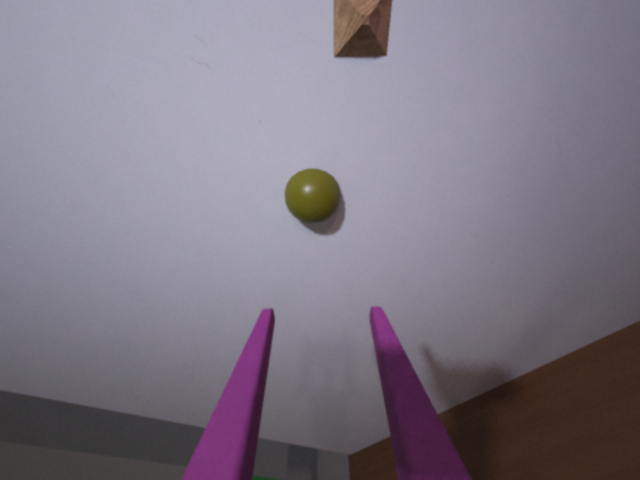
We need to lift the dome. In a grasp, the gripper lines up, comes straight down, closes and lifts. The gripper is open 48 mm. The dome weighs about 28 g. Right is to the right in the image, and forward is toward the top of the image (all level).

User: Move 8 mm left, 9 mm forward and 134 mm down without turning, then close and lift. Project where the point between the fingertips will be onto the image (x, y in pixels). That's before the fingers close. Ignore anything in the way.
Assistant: [311, 183]

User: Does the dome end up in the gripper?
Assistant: No.

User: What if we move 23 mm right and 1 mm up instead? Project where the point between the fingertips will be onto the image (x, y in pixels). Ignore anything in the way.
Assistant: [367, 315]

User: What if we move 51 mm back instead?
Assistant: [321, 365]

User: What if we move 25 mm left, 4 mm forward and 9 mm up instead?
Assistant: [267, 323]

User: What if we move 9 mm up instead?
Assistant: [322, 328]

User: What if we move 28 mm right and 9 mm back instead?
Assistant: [376, 323]

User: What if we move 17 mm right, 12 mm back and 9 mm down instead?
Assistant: [352, 312]

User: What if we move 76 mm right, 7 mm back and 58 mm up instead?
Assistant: [548, 466]
